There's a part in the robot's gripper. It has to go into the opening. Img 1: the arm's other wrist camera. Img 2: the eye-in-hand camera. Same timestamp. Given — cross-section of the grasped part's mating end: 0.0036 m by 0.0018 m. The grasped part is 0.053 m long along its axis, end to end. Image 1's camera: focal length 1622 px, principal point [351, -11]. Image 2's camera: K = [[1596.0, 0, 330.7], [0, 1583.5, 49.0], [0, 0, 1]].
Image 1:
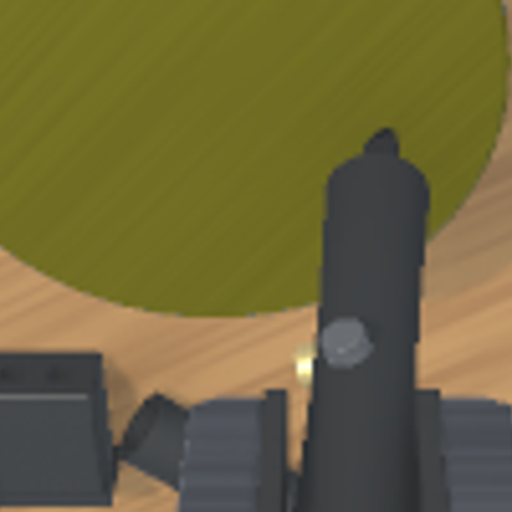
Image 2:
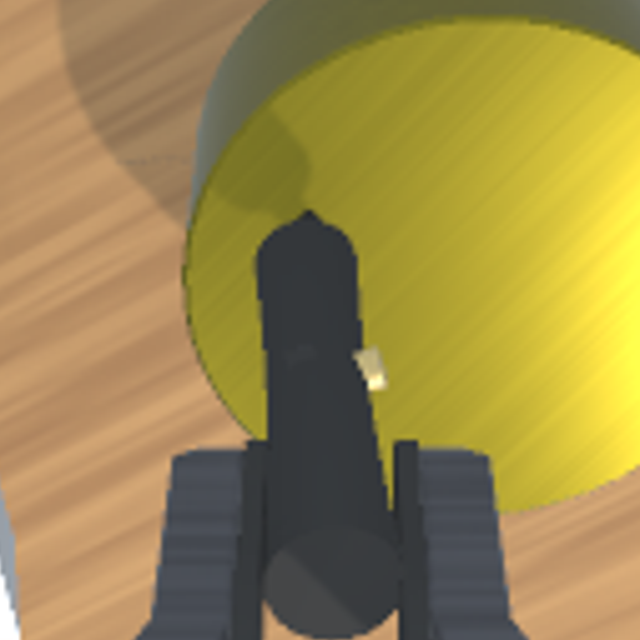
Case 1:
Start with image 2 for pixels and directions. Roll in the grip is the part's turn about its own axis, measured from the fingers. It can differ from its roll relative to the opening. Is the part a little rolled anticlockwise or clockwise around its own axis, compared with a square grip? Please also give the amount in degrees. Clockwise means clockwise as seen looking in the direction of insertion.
Can't tell exactly from this view: somewhere between 6 deg anticlockwise and 44 deg anticlockwise. A closer look or another angle would help.
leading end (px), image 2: [302, 227]
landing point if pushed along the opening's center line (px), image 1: [381, 143]
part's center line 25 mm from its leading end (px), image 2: [314, 362]
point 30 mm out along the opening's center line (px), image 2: [307, 408]
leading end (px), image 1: [381, 145]
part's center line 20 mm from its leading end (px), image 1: [371, 283]
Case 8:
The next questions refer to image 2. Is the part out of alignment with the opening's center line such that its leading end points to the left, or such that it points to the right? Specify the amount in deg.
left, 2 deg
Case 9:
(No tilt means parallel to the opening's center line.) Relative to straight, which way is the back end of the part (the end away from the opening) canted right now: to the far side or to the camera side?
Camera side
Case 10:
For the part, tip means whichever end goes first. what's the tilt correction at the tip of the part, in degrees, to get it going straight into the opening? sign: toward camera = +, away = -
+3°
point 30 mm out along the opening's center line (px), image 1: [375, 351]
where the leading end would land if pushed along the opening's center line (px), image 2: [302, 225]
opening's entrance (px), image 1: [380, 143]
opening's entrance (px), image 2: [303, 226]
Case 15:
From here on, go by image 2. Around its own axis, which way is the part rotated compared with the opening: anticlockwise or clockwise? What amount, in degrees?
Hard to tell from this view: somewhere between 49 deg clockwise and 11 deg clockwise. I'd look again from closer, or from another side.
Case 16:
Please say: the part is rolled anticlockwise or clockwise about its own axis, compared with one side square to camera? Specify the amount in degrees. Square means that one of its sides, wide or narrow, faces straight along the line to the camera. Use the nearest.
Hard to tell from this view: somewhere between 1 deg anticlockwise and 39 deg anticlockwise. A closer look or another angle would help.
